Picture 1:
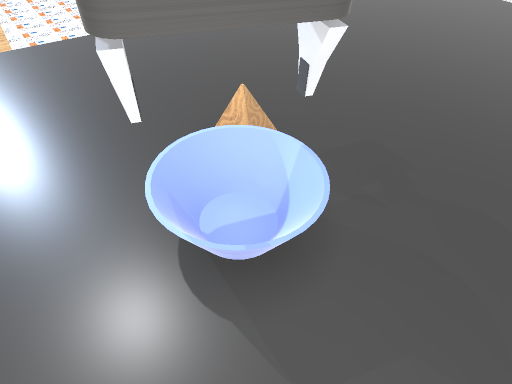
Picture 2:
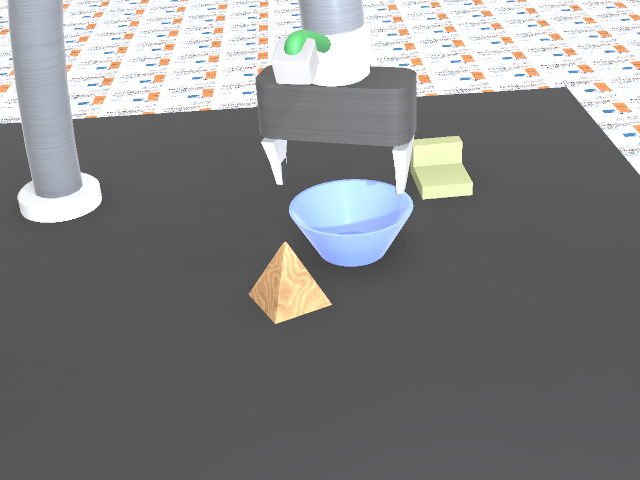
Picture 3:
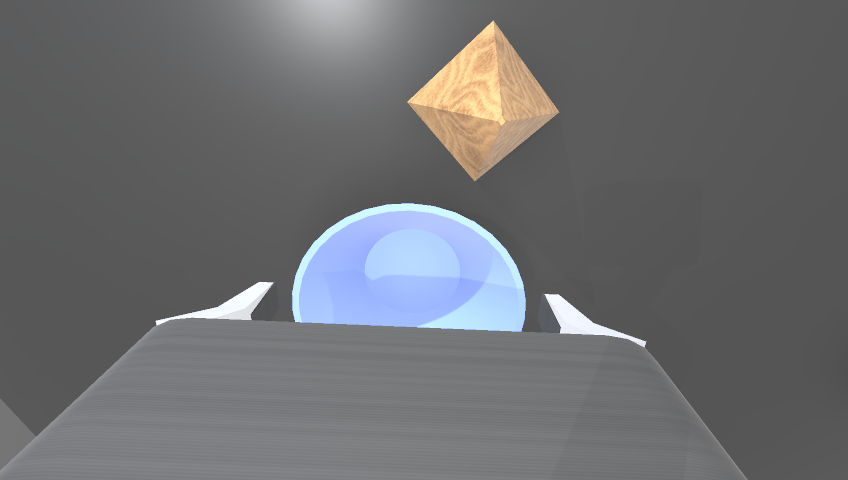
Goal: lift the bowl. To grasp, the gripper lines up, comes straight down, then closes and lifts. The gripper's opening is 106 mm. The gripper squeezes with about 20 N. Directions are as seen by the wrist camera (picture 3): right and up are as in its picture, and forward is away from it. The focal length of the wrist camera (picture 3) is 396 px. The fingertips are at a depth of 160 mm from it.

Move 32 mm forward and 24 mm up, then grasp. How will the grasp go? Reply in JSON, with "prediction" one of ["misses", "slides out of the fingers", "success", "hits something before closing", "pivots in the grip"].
{"prediction": "slides out of the fingers"}
